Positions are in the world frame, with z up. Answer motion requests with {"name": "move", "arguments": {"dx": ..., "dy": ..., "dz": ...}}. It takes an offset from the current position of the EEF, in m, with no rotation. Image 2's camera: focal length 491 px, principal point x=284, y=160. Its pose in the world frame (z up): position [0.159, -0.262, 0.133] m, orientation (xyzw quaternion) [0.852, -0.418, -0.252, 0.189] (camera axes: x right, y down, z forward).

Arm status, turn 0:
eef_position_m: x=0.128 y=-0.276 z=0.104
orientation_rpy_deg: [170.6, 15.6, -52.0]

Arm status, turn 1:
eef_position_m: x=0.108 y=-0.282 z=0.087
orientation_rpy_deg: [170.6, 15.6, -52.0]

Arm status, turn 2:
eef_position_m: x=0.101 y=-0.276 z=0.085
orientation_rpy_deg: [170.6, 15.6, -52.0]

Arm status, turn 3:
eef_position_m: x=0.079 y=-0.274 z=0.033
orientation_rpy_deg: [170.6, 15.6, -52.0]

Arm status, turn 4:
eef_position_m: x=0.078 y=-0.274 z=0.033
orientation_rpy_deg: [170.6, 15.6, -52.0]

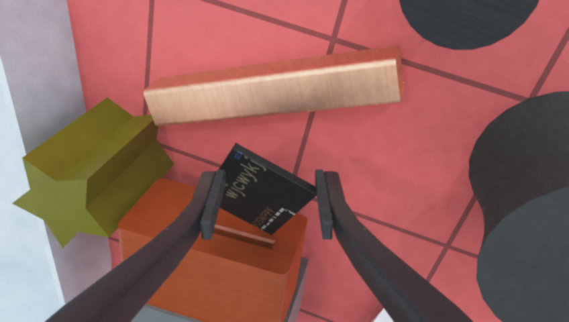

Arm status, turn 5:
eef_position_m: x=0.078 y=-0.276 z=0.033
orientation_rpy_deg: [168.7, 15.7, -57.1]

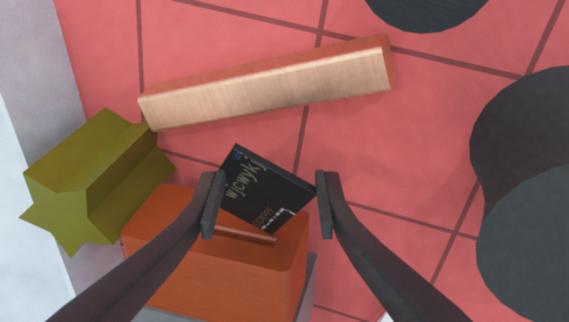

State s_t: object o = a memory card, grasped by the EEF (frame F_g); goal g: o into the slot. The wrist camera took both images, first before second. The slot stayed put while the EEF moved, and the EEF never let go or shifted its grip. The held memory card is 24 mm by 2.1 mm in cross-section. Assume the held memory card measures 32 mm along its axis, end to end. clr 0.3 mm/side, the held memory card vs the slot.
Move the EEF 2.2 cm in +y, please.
{"name": "move", "arguments": {"dx": 0.000, "dy": 0.022, "dz": 0.000}}

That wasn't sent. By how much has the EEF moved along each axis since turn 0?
x=-0.050 y=0.000 z=-0.071
